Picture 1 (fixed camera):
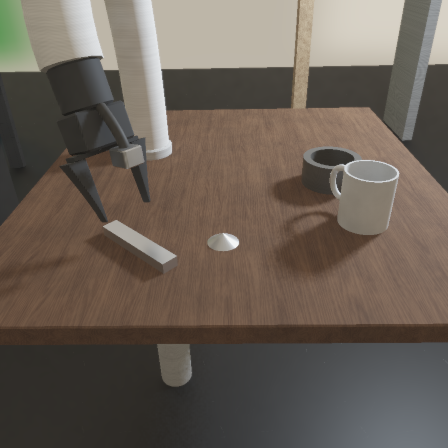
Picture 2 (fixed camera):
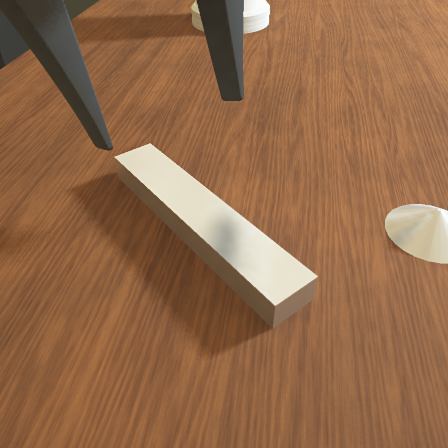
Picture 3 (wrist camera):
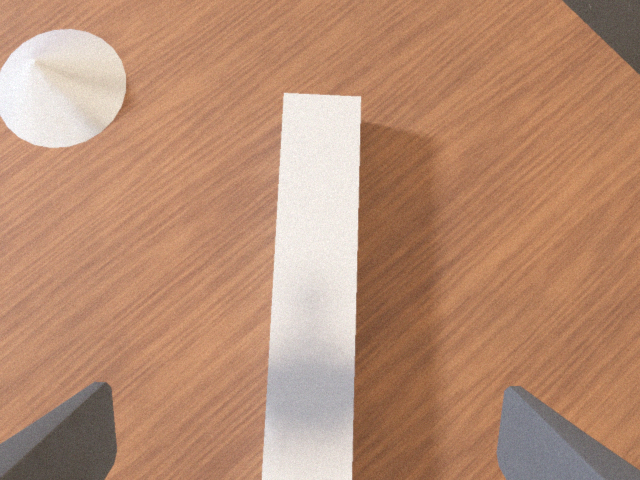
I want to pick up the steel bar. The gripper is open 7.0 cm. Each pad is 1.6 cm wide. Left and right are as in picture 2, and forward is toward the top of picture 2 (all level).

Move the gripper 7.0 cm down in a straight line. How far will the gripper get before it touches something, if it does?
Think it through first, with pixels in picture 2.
Path of the gripper's tip: [174, 122] to [185, 232]
Height above the table: 5.6 cm to -1.5 cm
After 5.4 cm, a finger hits the table at [119, 236].
Answer: About 5.4 cm
